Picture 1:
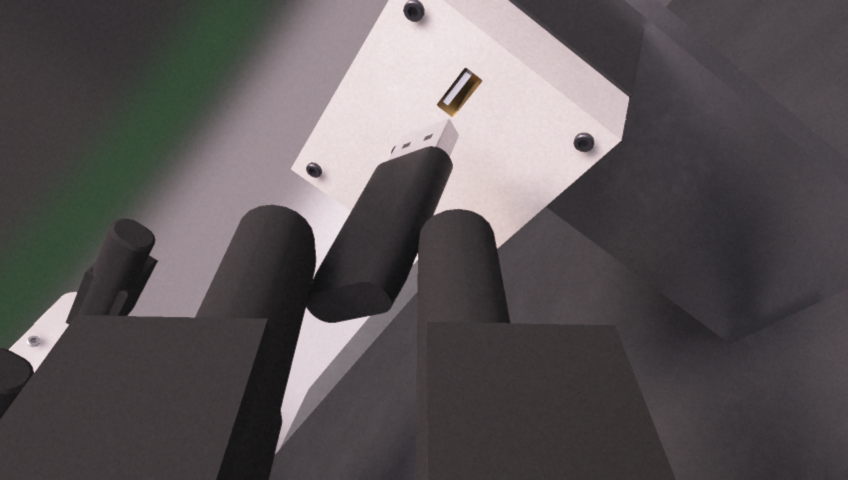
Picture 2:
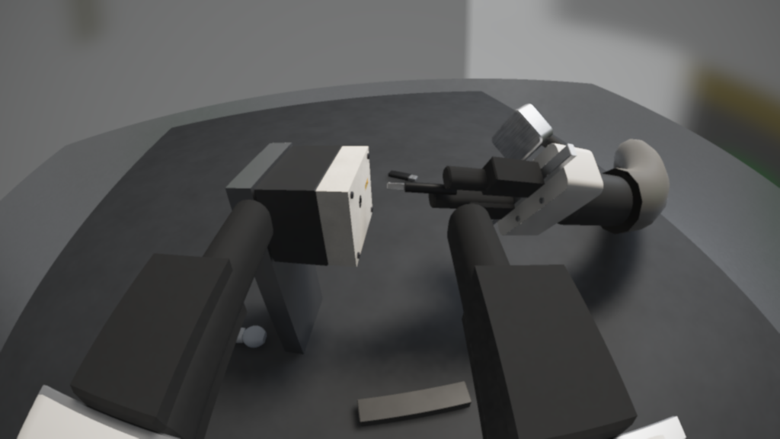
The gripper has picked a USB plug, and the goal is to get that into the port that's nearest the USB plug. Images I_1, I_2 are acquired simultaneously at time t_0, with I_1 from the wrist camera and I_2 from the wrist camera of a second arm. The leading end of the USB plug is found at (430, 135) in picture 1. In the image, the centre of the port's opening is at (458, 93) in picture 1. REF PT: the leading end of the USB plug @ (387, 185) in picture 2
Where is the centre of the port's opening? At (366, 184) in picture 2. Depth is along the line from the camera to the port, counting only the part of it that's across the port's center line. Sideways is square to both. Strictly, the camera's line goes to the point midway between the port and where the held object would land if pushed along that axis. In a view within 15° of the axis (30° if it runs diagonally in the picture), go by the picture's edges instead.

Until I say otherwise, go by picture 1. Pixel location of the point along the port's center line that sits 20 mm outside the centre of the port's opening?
(430, 140)

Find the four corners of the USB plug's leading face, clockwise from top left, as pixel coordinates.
(401, 135), (449, 117), (460, 135), (411, 152)

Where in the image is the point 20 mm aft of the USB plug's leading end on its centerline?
(401, 192)

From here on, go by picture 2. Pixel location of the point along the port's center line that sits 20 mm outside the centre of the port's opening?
(394, 185)

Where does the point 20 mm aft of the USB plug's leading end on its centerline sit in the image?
(416, 187)

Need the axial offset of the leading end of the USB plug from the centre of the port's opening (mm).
15.8 mm

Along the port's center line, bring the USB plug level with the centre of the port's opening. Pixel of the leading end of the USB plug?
(365, 185)

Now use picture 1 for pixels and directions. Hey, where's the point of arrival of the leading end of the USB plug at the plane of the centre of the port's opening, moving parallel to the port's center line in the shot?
(452, 98)

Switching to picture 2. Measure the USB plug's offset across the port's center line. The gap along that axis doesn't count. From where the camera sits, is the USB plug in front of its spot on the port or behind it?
in front

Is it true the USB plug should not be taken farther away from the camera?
No

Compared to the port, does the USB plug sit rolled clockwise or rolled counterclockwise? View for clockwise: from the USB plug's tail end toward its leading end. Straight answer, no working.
Clockwise

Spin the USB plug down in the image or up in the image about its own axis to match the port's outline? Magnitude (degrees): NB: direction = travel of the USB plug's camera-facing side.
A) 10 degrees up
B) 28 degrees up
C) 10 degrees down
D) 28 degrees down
D

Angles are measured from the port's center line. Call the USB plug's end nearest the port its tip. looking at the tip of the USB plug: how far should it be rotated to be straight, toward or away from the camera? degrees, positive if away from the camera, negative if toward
+3°

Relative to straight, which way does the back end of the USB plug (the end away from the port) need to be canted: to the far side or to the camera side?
Camera side

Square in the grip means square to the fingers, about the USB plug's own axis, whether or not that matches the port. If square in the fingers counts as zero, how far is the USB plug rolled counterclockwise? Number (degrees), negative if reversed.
32

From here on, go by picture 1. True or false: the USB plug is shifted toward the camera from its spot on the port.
False

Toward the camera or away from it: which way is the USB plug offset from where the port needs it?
Away

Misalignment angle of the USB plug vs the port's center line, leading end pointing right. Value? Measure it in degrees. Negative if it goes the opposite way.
-3

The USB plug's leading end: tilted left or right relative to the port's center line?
Left
